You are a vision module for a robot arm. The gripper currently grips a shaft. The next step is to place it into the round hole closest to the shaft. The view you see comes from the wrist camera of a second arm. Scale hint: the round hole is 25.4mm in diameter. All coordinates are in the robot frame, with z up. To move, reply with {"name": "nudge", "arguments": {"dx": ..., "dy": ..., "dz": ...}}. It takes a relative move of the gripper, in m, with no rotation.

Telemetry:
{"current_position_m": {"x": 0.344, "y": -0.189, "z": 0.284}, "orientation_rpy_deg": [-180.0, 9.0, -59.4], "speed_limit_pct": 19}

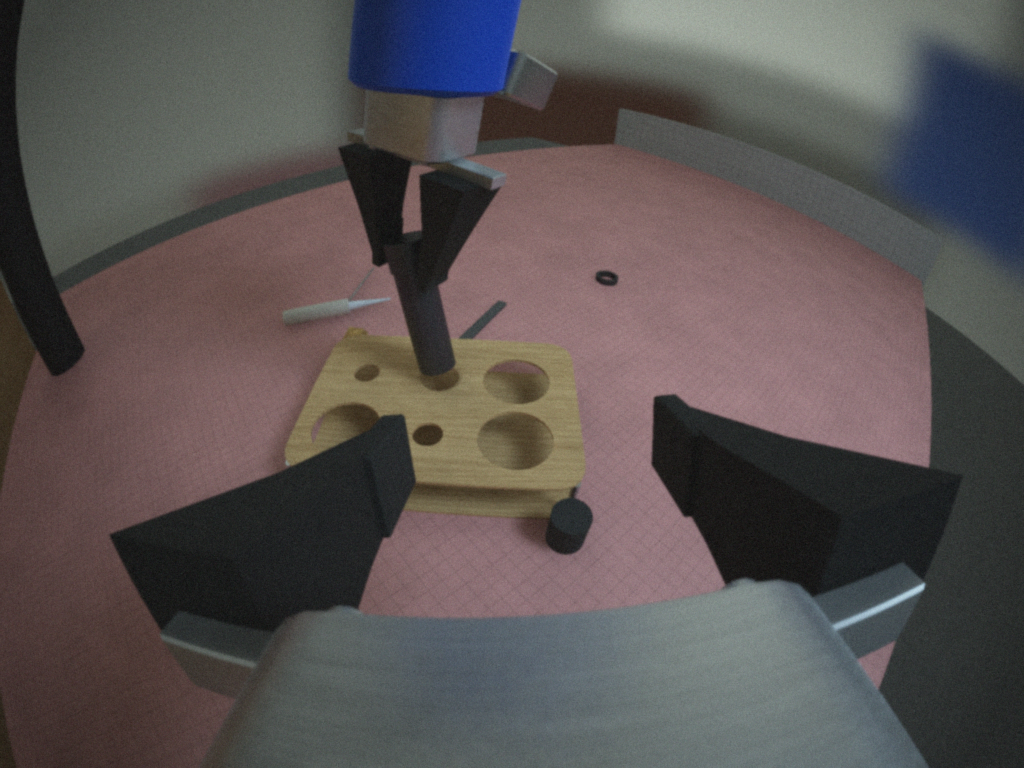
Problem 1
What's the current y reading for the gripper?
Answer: -0.189
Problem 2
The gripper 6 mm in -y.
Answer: {"name": "nudge", "arguments": {"dx": 0.000, "dy": -0.006, "dz": 0.000}}
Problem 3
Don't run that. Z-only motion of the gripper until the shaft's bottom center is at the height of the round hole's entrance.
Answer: {"name": "nudge", "arguments": {"dx": 0.000, "dy": 0.000, "dz": -0.011}}
